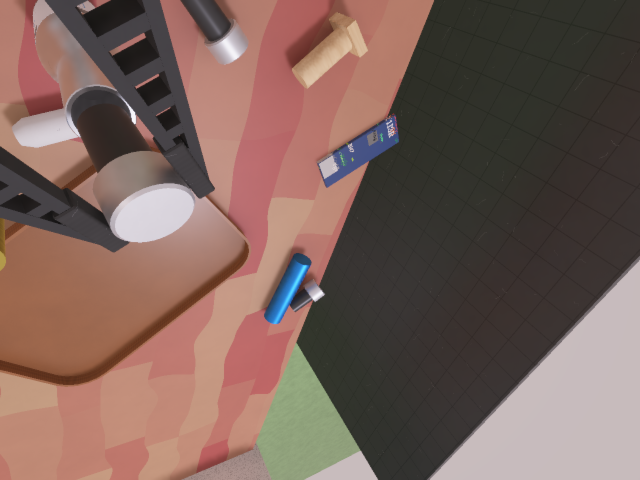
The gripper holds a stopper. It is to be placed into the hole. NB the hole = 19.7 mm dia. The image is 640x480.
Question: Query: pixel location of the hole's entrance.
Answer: (102, 117)
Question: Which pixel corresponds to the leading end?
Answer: (104, 124)
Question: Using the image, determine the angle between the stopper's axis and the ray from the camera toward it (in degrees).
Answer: 40.9
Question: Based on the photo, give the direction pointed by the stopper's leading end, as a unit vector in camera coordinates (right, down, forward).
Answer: [-0.56, -0.75, 0.35]
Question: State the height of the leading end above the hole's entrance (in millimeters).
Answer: 7
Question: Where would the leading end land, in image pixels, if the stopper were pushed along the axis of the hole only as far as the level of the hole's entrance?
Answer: (102, 117)
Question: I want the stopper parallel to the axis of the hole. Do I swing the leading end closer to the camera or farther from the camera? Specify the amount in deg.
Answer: 17.1 deg farther
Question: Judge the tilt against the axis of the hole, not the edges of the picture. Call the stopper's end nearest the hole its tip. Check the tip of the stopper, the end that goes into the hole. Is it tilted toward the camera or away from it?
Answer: Toward the camera
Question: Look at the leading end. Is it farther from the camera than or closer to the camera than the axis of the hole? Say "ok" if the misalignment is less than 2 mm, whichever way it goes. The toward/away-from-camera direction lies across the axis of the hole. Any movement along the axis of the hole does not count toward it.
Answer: ok
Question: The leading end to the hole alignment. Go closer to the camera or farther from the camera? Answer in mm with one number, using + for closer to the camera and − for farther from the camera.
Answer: 0
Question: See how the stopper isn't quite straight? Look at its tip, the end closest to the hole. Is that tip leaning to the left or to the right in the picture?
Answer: Left
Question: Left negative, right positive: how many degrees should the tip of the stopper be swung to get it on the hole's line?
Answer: 7.1°
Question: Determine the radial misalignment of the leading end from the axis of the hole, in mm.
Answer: 0
